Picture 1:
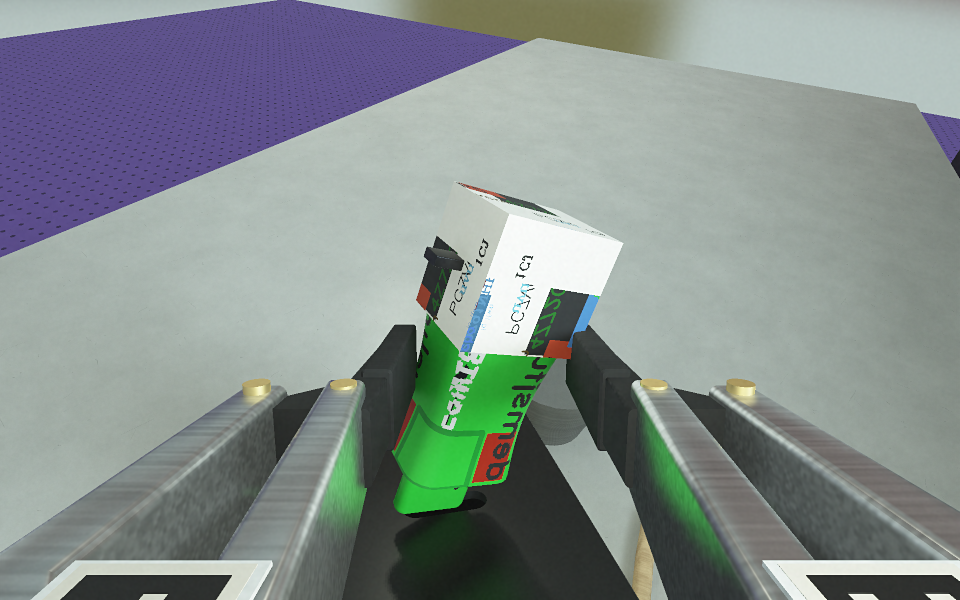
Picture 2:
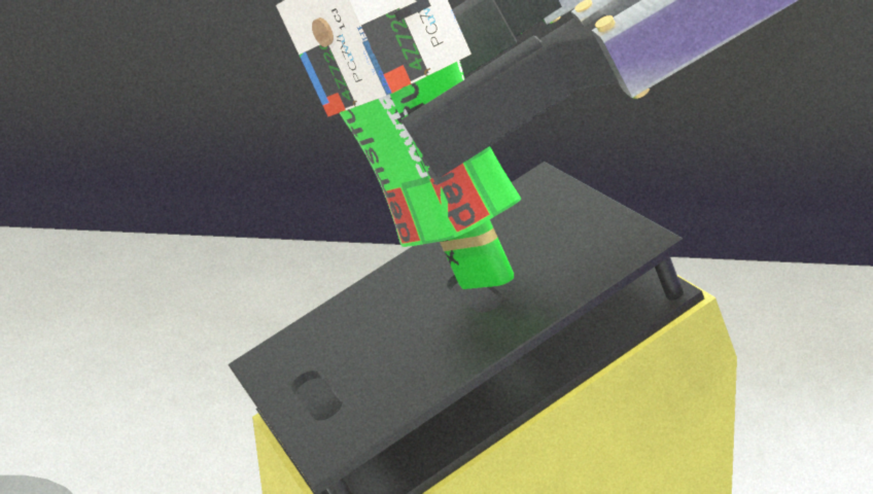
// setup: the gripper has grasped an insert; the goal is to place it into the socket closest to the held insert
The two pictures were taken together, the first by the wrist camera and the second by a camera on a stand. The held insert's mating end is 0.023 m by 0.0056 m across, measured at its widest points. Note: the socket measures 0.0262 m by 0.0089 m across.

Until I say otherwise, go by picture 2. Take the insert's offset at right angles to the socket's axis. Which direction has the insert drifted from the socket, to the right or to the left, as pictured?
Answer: It has drifted to the right.

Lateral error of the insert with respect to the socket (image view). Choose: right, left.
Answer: Right

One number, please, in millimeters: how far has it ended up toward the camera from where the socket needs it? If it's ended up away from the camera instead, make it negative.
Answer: +4.7 mm

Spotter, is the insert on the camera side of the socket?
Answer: Yes

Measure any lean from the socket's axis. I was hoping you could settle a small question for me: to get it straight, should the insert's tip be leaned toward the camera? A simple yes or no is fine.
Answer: No

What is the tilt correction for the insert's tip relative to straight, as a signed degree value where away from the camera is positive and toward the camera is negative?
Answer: +20°

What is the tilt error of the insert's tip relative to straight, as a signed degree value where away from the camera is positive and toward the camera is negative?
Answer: -20°
